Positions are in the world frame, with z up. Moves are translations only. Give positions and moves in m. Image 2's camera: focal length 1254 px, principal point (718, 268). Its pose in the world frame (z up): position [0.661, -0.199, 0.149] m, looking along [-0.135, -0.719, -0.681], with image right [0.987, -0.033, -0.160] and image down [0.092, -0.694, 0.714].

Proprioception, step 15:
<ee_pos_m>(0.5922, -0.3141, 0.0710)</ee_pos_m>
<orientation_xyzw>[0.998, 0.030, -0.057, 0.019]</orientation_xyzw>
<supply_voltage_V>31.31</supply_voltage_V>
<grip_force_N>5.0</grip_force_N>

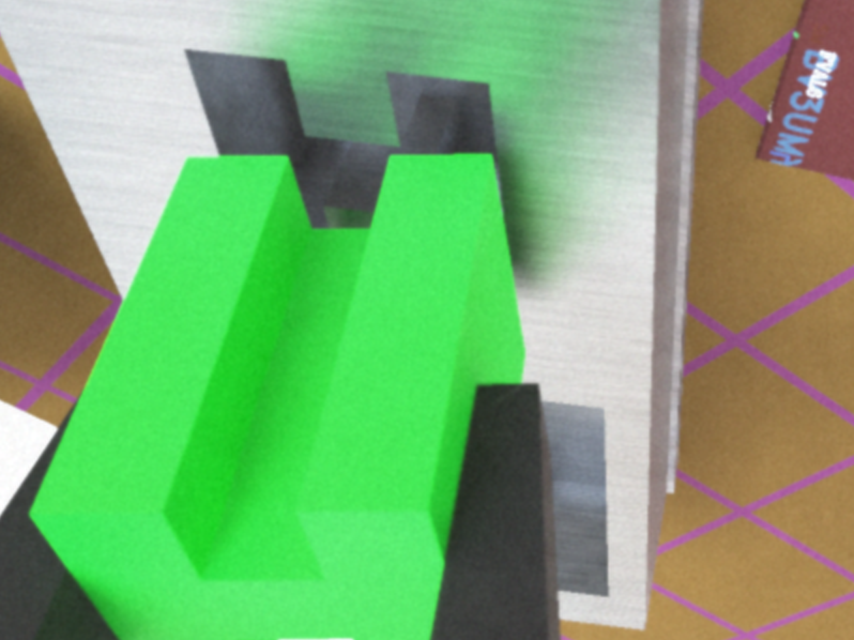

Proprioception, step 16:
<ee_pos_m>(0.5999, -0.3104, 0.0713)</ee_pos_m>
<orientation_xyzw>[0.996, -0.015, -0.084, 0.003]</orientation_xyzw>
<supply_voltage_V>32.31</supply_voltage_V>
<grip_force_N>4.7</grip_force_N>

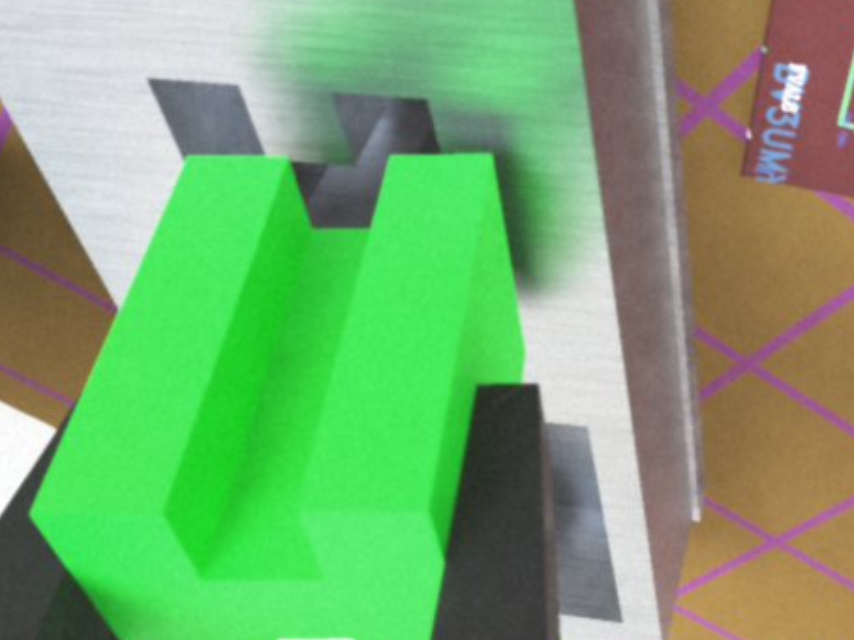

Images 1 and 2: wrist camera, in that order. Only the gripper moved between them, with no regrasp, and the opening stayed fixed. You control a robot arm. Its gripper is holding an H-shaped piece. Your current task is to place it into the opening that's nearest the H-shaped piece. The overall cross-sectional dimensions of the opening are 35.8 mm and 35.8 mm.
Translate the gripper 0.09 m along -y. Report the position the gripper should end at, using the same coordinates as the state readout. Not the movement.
(0.5999, -0.4004, 0.0713)
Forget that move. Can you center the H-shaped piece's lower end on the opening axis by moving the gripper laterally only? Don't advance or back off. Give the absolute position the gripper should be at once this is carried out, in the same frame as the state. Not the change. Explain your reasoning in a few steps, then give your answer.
Now at (0.5999, -0.3104, 0.0713)
Move by (-0.0083, 0.0034, 0.0000)
x: 0.5999 - 0.0083 = 0.5916
y: -0.3104 + 0.0034 = -0.3070
z: 0.0713 + 0.0000 = 0.0713
Final answer: (0.5916, -0.3070, 0.0713)
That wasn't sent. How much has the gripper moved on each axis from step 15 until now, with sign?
(0.0077, 0.0037, 0.0003)
